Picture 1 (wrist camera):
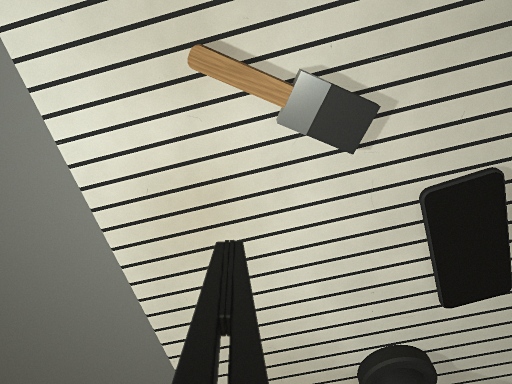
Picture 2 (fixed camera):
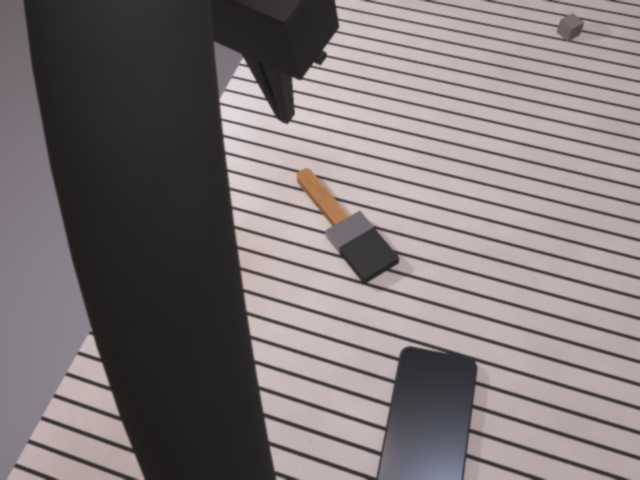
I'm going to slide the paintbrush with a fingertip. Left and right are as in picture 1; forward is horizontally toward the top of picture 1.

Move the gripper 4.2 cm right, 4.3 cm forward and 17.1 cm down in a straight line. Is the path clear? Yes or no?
No
